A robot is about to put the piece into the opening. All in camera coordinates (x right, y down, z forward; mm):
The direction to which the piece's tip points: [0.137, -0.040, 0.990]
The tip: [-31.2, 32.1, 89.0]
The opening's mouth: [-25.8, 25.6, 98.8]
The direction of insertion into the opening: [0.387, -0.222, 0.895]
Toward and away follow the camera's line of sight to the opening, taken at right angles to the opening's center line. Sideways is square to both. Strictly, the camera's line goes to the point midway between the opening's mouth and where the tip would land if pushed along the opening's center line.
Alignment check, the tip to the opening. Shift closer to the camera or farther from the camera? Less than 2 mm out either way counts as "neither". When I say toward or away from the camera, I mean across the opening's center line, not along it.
Closer
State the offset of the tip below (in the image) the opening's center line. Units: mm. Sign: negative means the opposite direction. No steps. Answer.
2.5
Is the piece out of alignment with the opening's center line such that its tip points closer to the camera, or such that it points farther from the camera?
Farther
